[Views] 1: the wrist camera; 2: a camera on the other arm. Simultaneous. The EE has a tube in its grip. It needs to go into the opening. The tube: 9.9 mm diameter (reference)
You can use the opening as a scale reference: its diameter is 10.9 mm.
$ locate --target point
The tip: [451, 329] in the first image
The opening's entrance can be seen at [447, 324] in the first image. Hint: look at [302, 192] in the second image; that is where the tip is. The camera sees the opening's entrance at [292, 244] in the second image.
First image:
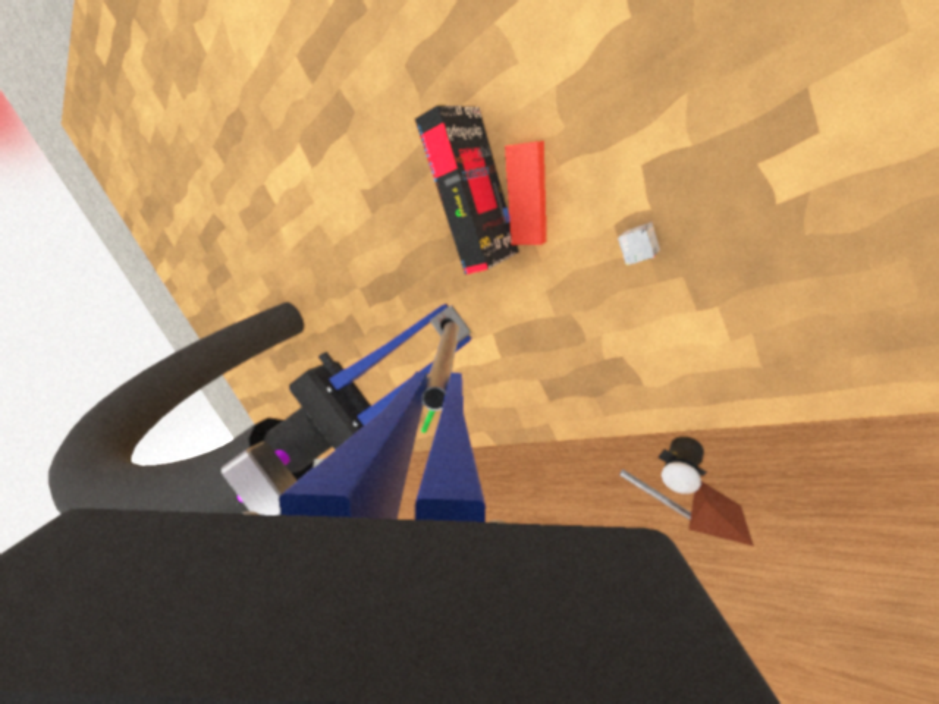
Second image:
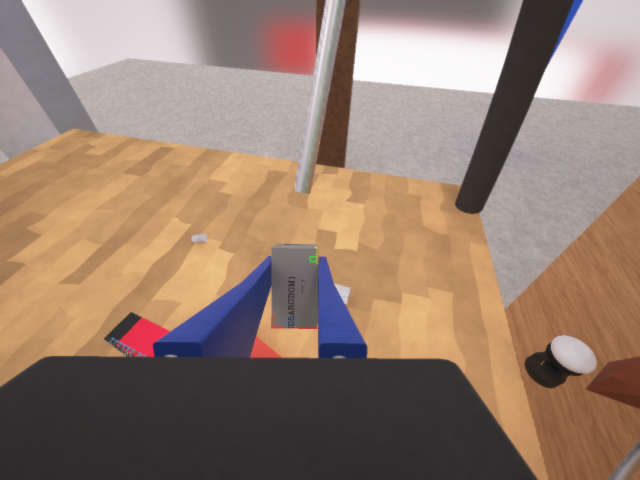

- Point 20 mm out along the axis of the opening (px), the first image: [446, 323]
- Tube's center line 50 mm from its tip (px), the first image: [446, 349]
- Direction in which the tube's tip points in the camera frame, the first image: [0.01, -0.27, 0.96]
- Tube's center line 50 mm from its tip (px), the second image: [318, 99]
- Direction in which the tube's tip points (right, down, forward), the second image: [-0.19, 0.96, 0.22]
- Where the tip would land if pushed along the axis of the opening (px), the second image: [301, 244]
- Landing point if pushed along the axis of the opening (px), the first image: [451, 331]

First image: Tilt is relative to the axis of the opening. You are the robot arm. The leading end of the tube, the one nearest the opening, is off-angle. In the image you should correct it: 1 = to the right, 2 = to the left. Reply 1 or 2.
2

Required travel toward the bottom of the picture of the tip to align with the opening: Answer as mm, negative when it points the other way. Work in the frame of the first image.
-5

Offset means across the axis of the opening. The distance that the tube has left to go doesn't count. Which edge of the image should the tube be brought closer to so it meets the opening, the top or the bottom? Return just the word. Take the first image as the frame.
top

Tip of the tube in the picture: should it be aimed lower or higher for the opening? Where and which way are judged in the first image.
lower

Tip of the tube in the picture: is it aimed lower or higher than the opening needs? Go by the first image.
higher

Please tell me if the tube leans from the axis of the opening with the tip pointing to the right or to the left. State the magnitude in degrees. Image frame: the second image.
Left, 9.3°

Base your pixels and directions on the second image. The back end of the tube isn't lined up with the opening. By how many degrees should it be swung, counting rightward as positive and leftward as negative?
-9.3°
